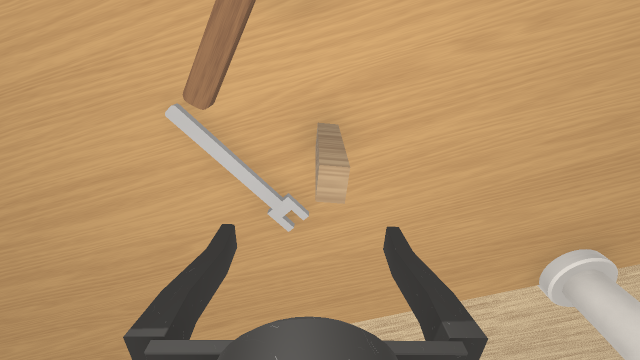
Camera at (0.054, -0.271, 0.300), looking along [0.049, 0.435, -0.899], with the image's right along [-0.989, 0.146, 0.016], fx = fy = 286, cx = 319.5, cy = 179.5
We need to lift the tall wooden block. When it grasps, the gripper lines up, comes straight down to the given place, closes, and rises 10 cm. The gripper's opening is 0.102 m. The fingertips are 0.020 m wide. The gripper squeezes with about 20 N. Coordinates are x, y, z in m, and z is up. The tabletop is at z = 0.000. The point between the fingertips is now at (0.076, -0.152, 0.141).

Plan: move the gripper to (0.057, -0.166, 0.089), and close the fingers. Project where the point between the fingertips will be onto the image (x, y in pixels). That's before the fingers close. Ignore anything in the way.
(331, 182)

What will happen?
It's held firmly, and lifts cleanly.
